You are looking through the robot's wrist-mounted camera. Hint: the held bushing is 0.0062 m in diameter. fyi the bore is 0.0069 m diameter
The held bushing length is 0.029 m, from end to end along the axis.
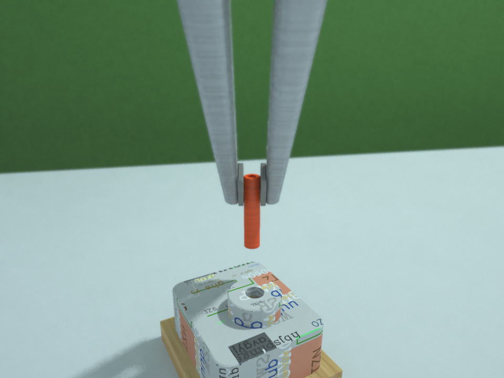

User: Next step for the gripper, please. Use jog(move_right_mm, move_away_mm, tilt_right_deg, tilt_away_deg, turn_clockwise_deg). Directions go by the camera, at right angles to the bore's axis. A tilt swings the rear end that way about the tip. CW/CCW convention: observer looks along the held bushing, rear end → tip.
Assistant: jog(1.1, -17.5, 0, 0, 0)
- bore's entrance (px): (254, 292)
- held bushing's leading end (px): (252, 245)
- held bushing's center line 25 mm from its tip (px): (252, 185)
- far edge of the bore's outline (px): (254, 286)
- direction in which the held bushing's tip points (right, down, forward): [0.00, 0.94, 0.33]
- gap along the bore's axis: 9.6 mm
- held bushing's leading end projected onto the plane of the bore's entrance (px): (251, 266)
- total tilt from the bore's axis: 0°
